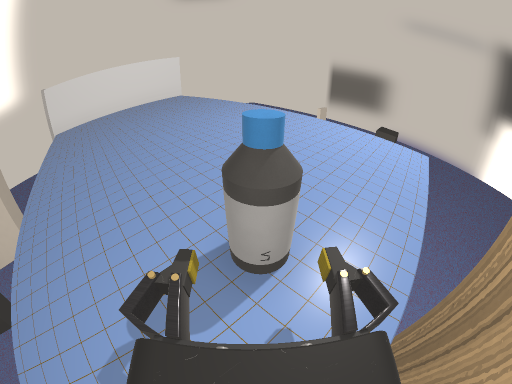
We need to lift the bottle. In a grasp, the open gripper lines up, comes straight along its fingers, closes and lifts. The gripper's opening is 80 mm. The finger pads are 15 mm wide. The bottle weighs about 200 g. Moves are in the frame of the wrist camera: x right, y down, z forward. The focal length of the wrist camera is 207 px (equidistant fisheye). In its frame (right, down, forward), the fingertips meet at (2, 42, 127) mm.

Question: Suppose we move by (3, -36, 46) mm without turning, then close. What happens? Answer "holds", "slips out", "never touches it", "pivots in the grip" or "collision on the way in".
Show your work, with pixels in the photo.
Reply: Open fingertips: (214, 199) and (308, 198)
Their height above the table: 58 mm
Way in: clear.
The fingers overlap it by 36 mm from their tips.
Width at the pads: 58 mm
Once gripped, the pads press on it head-on.
Weight: about 200 g
Center of mass: (261, 207)
The pads can hold that.
Answer: holds

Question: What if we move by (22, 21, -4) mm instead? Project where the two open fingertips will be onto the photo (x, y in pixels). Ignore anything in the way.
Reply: (230, 289) and (348, 282)

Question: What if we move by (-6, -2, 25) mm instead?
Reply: (198, 243) and (302, 243)
